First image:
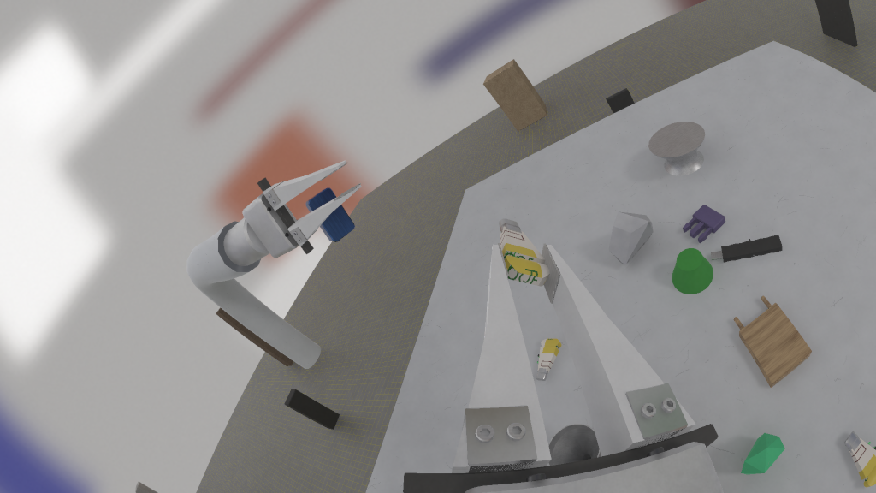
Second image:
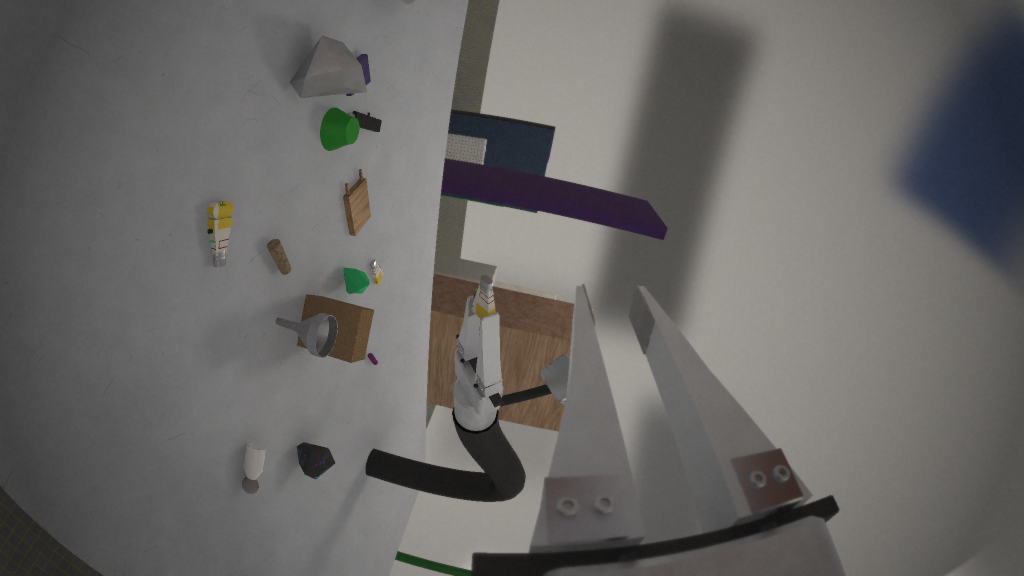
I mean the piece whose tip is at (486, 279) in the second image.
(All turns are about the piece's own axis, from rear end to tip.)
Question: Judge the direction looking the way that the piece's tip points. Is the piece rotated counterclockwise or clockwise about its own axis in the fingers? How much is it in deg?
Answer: 15.9° clockwise

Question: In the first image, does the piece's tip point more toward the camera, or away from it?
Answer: Away
